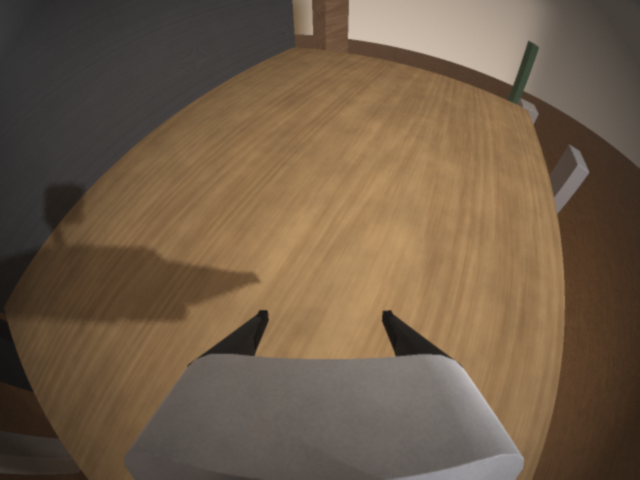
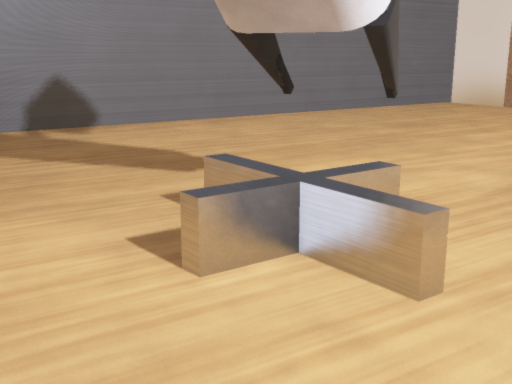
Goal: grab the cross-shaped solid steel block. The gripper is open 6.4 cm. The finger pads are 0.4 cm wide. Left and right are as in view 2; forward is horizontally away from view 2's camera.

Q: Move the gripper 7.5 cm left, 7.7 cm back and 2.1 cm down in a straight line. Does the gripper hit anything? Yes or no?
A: No
